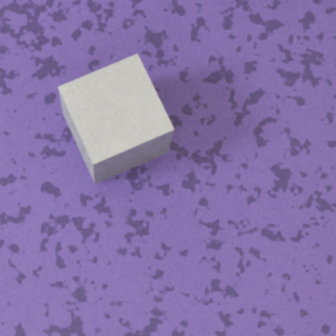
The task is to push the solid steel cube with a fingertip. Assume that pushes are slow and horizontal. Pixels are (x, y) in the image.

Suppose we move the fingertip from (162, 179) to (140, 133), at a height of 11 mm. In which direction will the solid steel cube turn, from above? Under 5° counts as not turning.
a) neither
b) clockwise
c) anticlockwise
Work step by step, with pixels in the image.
In the image, it goes mostly up.
The center of mass is at (115, 121). Projected to the push's height, it's at (115, 128).
The push's line passes right of the center of mass.
Pushing up, right of the center of mass, turns it counterclockwise.
Answer: c
